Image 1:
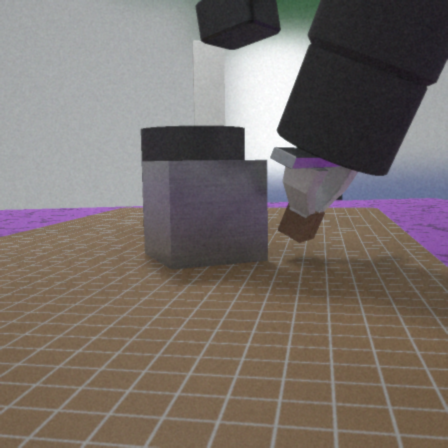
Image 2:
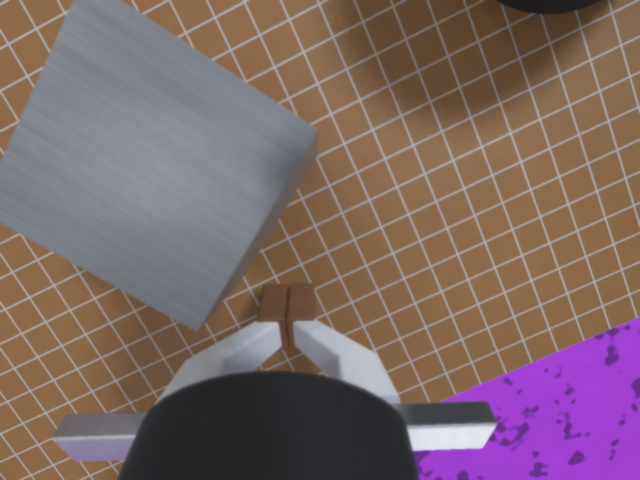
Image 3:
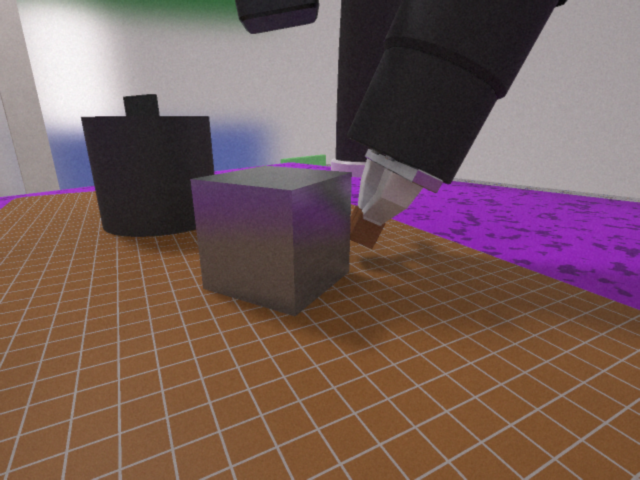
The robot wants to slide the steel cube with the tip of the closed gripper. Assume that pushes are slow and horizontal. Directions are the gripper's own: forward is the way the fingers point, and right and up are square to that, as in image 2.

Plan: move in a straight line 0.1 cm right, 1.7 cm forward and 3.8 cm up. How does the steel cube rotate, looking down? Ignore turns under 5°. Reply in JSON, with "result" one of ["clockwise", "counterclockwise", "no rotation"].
{"result": "counterclockwise"}
